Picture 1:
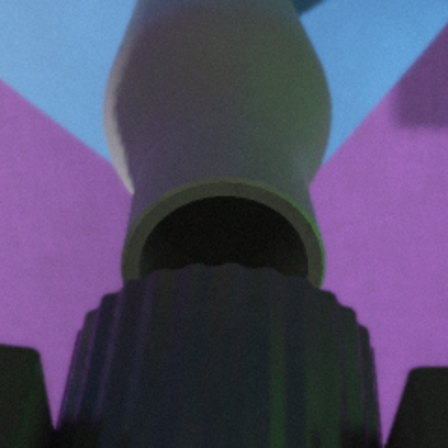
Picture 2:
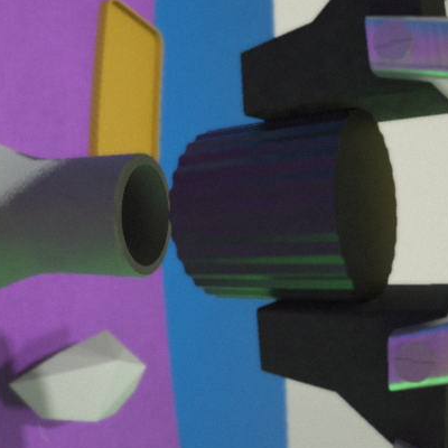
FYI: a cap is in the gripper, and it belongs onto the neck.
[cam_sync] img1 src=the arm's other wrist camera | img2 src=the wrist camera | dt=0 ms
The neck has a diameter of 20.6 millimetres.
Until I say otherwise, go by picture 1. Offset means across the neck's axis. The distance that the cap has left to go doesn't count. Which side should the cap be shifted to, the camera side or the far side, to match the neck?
The camera side, 1.4 mm.
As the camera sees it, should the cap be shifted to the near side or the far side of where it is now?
the near side
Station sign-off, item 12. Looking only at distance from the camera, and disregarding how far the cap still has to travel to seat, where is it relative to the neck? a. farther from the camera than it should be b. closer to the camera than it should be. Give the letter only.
a
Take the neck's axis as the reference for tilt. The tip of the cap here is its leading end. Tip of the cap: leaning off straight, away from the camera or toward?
Toward
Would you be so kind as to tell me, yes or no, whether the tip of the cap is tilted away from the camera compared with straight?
No
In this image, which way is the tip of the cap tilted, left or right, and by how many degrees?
Right, 4 degrees
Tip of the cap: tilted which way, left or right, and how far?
4° to the right
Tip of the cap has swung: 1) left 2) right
2
